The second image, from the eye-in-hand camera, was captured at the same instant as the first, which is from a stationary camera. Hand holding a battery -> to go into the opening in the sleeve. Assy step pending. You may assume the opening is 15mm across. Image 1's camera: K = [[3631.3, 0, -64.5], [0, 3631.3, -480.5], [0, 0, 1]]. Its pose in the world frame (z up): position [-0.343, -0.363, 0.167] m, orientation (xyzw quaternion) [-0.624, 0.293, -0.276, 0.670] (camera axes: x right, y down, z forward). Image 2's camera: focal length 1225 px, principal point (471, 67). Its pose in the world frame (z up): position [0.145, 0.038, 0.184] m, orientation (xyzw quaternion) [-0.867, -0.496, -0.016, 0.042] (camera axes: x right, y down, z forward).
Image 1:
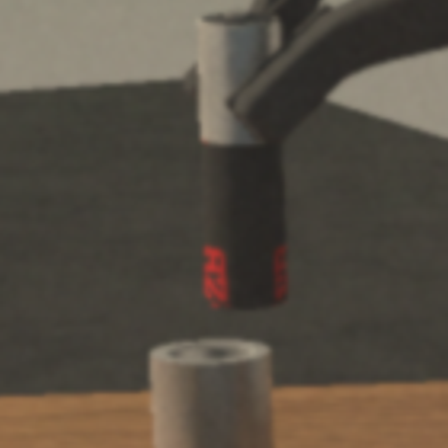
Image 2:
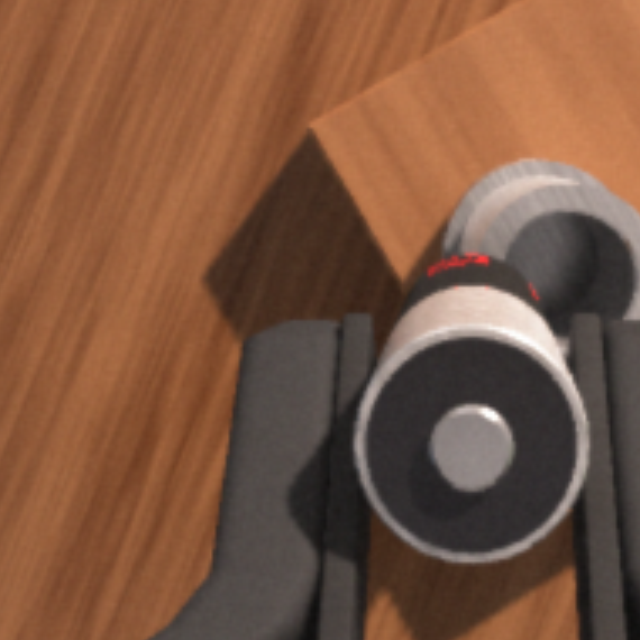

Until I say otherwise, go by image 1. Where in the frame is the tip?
(247, 301)

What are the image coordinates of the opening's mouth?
(209, 351)

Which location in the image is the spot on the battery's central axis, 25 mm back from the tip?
(242, 159)

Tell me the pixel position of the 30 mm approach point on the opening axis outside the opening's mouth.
(201, 182)

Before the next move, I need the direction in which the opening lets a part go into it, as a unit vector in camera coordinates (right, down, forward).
[0.05, 1.00, -0.05]

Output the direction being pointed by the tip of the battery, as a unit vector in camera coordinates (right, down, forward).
[0.03, 1.00, 0.02]

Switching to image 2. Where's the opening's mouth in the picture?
(569, 280)

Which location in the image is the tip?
(471, 324)

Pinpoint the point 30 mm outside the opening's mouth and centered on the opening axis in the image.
(621, 320)

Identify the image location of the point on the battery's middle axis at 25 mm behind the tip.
(471, 369)

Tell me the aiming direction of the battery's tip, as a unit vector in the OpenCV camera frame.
[0.00, 0.06, 1.00]

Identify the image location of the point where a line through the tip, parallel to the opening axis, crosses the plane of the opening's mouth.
(464, 310)

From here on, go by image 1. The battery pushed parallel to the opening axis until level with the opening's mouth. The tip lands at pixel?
(250, 360)

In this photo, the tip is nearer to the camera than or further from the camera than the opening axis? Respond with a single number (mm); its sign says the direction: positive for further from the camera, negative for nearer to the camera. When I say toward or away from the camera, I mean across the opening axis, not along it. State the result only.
-9.6

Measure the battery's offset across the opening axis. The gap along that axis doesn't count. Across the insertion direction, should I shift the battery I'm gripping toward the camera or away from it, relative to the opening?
I should shift it away from the camera.

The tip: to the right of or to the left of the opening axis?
Right

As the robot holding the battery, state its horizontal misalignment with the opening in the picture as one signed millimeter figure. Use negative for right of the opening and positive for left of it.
-7.1 mm

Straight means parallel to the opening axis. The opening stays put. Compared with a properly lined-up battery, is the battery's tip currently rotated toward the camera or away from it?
The tip is rotated 3.9° away from the camera.

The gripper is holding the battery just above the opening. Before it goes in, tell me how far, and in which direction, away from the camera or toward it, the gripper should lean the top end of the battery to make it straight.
3.9 degrees, away from the camera

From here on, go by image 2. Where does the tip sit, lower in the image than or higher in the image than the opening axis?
Lower

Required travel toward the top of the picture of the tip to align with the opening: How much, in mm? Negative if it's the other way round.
+3.2
